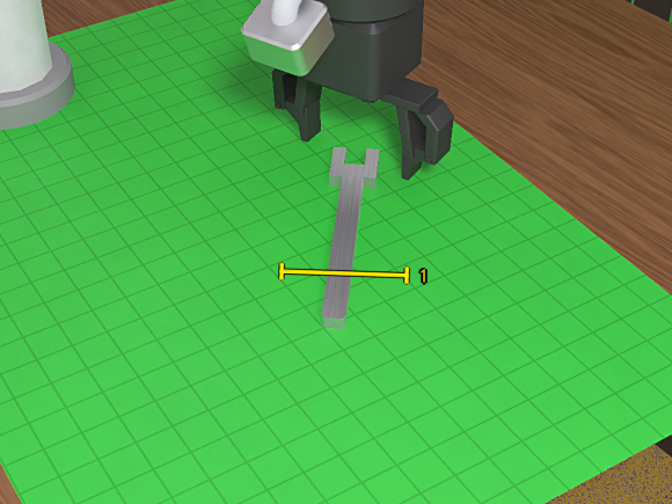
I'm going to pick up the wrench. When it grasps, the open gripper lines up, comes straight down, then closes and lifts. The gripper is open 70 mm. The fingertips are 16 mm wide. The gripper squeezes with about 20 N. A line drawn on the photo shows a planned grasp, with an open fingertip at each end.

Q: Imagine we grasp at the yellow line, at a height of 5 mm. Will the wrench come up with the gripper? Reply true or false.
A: true
